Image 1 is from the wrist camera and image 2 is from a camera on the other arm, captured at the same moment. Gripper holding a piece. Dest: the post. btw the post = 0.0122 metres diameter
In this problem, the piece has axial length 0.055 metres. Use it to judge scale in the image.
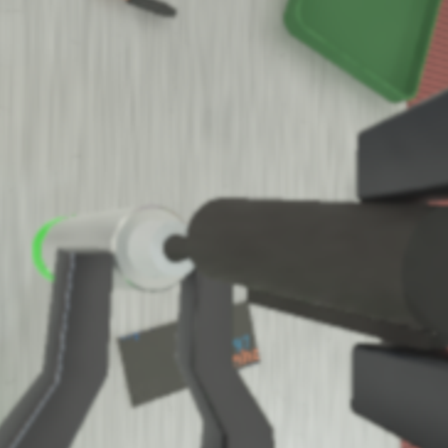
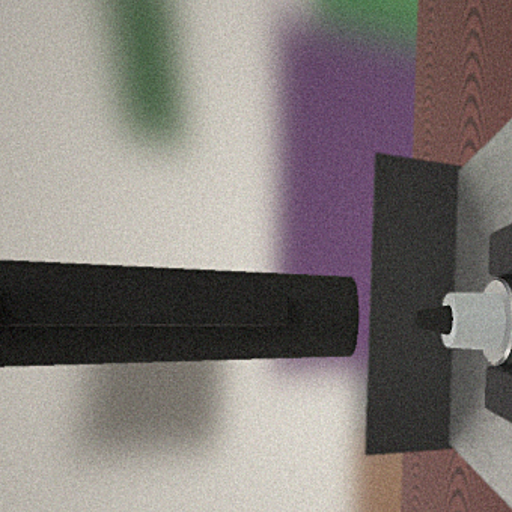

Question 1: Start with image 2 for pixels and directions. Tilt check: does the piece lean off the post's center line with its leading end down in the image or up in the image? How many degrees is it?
1° up
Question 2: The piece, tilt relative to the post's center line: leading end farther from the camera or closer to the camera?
Farther
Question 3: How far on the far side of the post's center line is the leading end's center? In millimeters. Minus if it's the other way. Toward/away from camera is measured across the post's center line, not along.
+1
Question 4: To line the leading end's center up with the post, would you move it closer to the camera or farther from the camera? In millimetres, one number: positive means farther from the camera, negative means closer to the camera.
-1
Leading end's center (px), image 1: (223,239)
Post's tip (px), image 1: (191,248)
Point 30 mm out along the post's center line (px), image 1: (277,245)
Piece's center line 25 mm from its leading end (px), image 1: (302,249)
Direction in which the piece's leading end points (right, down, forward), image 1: [-0.60, -0.11, 0.80]
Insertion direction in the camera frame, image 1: [-0.61, -0.02, 0.79]
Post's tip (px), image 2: (416,319)
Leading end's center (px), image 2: (351,316)
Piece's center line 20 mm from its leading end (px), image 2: (231,315)
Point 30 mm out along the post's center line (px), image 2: (245,314)
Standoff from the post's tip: 12 mm
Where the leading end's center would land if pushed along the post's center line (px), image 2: (414,318)
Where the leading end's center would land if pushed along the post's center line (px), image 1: (192,240)
